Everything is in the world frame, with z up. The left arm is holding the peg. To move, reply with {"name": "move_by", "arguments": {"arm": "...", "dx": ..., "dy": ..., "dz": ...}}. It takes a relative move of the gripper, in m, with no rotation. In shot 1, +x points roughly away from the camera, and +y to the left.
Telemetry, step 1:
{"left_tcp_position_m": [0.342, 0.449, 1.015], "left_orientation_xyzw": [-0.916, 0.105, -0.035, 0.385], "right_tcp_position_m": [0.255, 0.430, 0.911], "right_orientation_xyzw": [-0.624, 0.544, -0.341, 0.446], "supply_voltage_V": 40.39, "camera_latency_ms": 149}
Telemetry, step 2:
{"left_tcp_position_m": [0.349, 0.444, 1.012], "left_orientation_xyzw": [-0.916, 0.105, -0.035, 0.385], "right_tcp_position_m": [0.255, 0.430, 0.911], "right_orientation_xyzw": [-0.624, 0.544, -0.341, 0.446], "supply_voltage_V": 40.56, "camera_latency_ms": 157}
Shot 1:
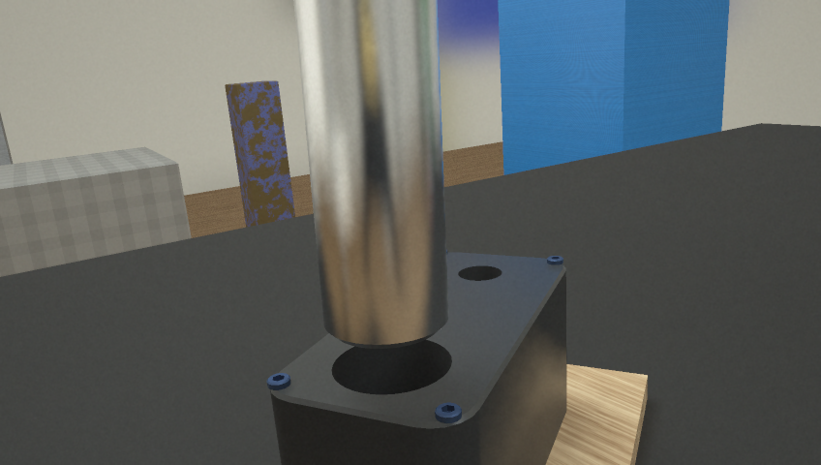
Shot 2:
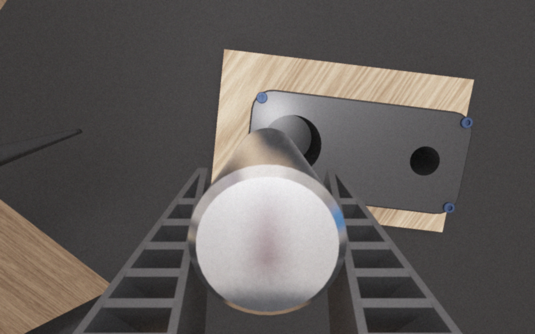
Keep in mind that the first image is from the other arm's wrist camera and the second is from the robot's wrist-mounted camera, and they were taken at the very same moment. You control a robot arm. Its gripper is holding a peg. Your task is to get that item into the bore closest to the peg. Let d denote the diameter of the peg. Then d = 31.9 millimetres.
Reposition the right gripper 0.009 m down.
{"name": "move_by", "arguments": {"arm": "right", "dx": 0.000, "dy": 0.000, "dz": -0.009}}

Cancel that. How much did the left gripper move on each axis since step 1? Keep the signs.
[0.007, -0.005, -0.003]
